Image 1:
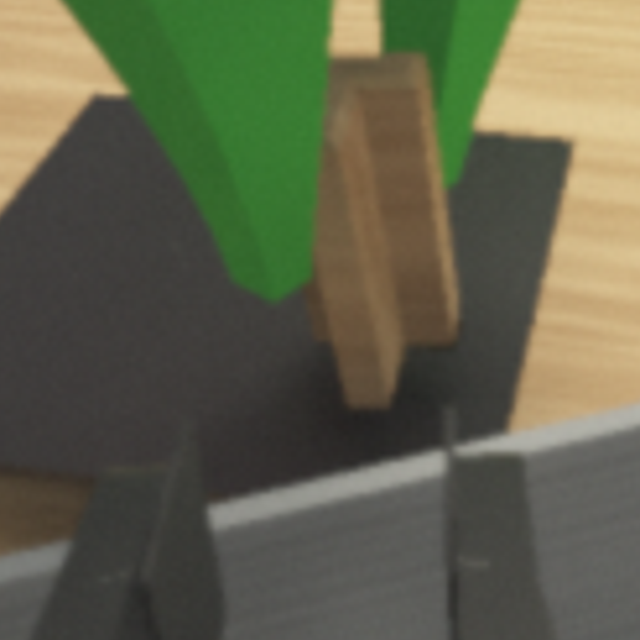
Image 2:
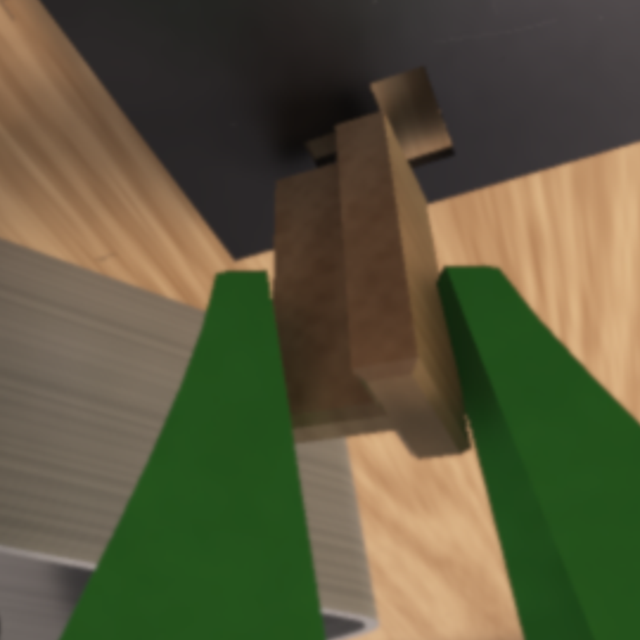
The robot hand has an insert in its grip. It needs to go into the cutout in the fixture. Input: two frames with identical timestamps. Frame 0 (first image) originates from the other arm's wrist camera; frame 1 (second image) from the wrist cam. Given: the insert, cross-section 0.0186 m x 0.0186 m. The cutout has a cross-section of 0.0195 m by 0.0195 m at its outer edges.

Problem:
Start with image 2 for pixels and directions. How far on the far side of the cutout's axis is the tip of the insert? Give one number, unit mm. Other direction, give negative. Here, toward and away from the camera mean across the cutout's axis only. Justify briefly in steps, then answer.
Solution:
Image 2: tip at [341, 170], cutout at [373, 134]
Image 1: tip at [381, 362], cutout at [381, 354]
Let g be the gap along the axis, d the offset away from image 2's camera, and s the offset to the right in image 2
s ≈ -5.7 mm
In image 2 it looks 3.8 mm out along the axis: 0.73 g + 0.69 d + 0.02 s = 3.8
In image 1 it looks -1.0 mm out along the axis: 0.79 g - 0.22 d + 0.57 s = -1.0
Solving: g = 3.4 mm, d = 2.1 mm
So: 2.1
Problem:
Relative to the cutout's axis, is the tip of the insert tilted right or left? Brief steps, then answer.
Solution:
Tip at [341, 170]
30 mm back along its center line: [354, 351]
If it were straight, that would be at [386, 359]
The difference has a component of 28.2 px left
At about 8.76 px/mm, that's 28.2 / 8.76 = 3.2 mm
Its rear end leans asin(3.2 / 30) = 6° that way, so its tip points right
So: Right
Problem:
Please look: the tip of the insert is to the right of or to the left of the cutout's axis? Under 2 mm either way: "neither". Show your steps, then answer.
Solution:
Tip at [341, 170], cutout at [373, 134]
Gap along the axis ≈ 3.4 mm
Pushed straight in, it lands at [337, 153]
Its miss has a component of 39.7 px left
Scale that way ≈ 6.95 px/mm
Offset = 39.7 / 6.95 = 5.7 mm
So: Left
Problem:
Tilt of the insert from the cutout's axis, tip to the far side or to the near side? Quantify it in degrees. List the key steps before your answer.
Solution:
Tip at [341, 170]
30 mm back along its center line: [354, 351]
If it were straight, that would be at [386, 359]
The difference has a component of 11.2 px to the near side
At about 4.37 px/mm, that's 11.2 / 4.37 = 2.6 mm
Its rear end leans asin(2.6 / 30) = 5° that way, so its tip points to the far side
So: Far side, 5°
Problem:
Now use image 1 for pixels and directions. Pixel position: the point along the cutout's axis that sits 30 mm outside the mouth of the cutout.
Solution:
[374, 155]
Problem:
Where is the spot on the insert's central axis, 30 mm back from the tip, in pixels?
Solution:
[343, 167]
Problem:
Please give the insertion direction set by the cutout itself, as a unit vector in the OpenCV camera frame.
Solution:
[0.00, 0.73, 0.69]
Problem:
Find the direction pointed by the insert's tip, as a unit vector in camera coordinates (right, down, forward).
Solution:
[0.11, 0.67, 0.74]
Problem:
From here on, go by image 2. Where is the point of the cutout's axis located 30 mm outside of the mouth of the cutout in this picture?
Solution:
[426, 314]
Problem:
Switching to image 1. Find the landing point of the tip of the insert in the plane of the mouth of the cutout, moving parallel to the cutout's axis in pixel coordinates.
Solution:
[382, 382]
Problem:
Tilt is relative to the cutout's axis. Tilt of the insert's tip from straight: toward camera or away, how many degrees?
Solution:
Away, 4°
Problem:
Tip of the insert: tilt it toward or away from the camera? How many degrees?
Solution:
Toward, 4°
